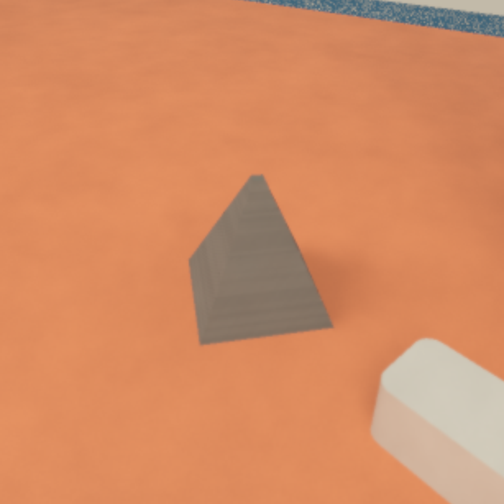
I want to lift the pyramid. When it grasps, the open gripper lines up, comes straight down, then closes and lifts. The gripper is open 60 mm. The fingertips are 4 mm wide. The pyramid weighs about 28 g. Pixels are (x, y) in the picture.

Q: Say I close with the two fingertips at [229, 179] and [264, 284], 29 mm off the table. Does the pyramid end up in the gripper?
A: Yes
